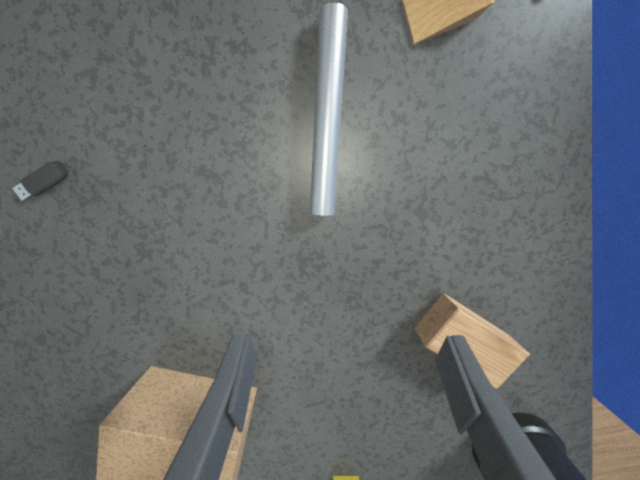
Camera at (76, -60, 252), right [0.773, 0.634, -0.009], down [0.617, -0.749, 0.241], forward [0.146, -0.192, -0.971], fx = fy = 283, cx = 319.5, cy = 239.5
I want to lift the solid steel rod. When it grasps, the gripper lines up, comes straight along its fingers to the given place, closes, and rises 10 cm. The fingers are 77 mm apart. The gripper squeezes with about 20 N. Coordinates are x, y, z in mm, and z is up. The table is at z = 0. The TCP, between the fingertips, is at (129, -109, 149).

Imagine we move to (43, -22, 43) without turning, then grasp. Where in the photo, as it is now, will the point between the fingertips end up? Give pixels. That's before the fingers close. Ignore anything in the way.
(320, 93)

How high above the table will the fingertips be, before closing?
43 mm

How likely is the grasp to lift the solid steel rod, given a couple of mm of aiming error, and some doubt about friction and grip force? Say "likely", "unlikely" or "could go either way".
unlikely

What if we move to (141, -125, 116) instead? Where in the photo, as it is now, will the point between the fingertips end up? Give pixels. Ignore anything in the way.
(338, 342)

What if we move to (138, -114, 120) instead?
(348, 330)

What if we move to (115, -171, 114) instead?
(251, 369)

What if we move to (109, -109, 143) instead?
(309, 312)
